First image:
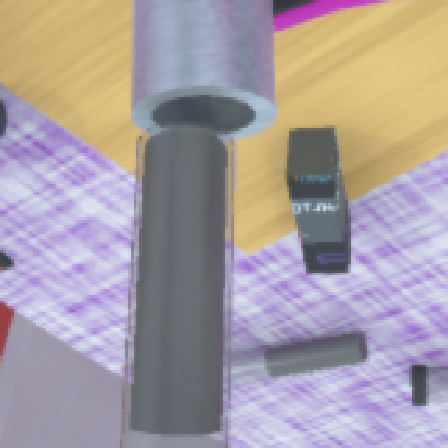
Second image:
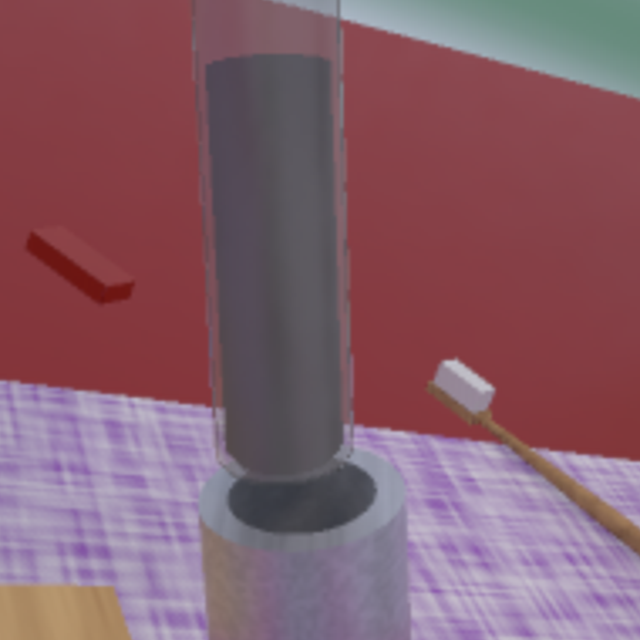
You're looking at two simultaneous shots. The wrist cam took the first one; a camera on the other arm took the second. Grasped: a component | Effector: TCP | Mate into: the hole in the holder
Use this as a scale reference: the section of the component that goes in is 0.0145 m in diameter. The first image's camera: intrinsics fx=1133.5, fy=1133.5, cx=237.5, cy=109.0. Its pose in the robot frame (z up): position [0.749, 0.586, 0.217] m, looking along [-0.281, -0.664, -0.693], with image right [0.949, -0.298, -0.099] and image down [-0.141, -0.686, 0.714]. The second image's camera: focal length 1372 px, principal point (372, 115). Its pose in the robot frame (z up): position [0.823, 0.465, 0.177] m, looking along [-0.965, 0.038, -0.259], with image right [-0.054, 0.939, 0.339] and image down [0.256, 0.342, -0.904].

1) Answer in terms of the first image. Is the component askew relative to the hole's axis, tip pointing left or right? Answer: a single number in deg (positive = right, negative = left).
2
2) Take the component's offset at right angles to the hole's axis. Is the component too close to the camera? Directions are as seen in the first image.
No.
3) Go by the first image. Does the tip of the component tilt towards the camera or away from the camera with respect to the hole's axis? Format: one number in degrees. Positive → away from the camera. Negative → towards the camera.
0
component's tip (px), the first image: (186, 138)
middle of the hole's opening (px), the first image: (203, 116)
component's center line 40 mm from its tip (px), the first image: (175, 415)
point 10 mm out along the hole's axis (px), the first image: (204, 180)
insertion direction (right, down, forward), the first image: [-0.02, -0.92, 0.39]
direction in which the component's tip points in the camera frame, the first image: [0.02, -0.92, 0.39]
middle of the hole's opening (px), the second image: (302, 493)
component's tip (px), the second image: (285, 457)
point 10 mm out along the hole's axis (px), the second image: (296, 404)
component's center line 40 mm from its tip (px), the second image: (268, 83)
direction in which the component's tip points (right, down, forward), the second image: [0.03, 0.98, 0.22]
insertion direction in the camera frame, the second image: [0.04, 0.97, 0.25]
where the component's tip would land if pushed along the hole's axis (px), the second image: (286, 476)
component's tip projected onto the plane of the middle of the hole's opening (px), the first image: (186, 124)
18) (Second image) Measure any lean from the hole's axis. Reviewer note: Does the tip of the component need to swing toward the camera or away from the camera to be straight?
The tip needs to swing 2° away from the camera.
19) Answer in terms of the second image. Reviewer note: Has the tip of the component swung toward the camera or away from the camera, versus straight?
The tip has swung 2° toward the camera.
